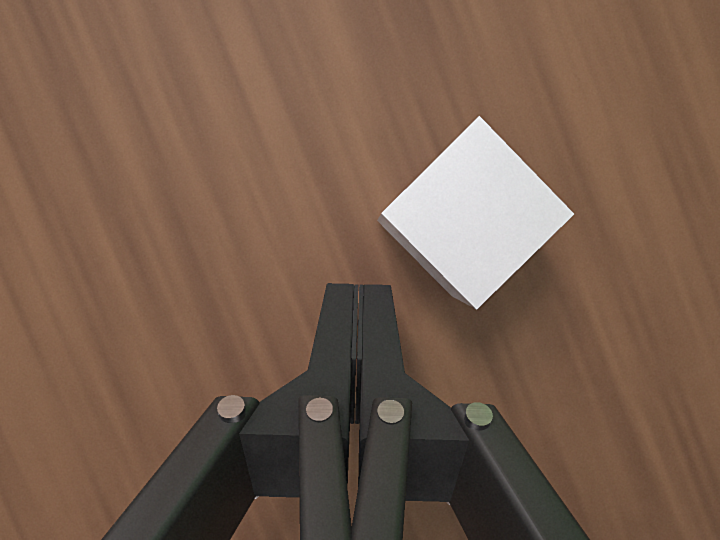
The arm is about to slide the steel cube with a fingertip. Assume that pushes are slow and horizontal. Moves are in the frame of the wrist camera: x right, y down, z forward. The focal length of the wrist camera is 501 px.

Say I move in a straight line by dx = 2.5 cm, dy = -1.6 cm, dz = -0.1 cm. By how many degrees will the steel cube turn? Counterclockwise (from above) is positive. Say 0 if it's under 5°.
31

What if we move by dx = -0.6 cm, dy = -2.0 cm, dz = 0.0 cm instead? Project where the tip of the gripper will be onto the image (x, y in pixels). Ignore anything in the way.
(333, 234)
